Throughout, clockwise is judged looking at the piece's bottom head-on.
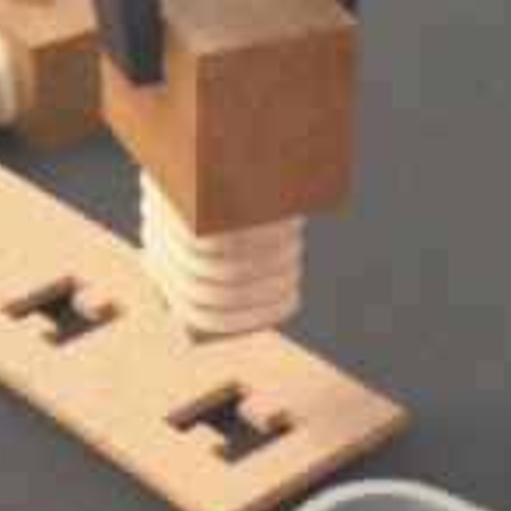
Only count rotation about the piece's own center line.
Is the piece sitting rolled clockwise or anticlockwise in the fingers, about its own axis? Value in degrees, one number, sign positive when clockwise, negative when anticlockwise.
0
